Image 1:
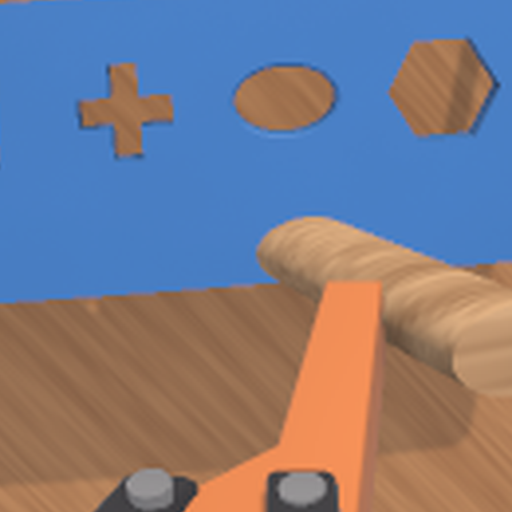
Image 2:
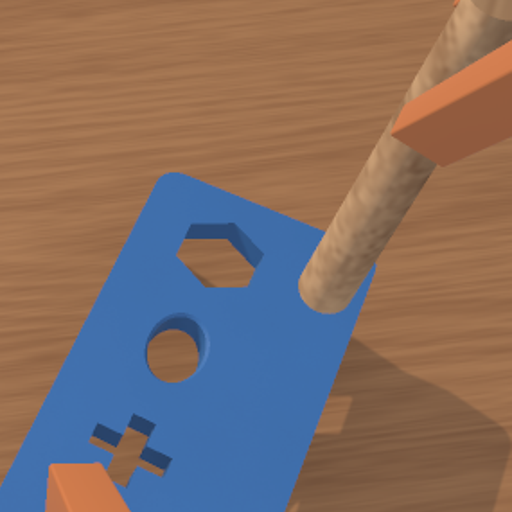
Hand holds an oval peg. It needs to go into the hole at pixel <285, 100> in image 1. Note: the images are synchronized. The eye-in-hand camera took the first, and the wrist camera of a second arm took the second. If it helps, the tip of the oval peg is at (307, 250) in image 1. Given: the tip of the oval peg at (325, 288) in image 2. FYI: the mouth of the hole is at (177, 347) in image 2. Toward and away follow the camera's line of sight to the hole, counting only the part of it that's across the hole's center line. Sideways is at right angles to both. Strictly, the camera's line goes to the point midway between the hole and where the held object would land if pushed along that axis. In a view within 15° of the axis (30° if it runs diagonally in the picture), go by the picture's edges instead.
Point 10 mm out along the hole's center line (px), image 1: (288, 105)
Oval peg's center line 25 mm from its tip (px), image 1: (368, 279)
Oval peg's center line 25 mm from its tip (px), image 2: (380, 196)
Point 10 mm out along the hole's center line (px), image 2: (188, 328)
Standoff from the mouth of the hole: 45 mm
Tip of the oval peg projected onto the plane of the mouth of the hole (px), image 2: (255, 383)
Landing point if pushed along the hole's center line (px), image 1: (291, 201)

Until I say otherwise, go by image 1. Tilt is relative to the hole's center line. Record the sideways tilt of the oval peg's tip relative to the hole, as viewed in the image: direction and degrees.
Left, 17°

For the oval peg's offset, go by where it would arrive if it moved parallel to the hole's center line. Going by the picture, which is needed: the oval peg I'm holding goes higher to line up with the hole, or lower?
higher

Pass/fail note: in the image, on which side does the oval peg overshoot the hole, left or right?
Right

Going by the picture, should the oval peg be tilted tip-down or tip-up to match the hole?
tip-up

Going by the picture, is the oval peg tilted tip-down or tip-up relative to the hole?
tip-down

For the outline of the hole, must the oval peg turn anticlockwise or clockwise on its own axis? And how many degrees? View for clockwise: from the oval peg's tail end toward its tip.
2° anticlockwise
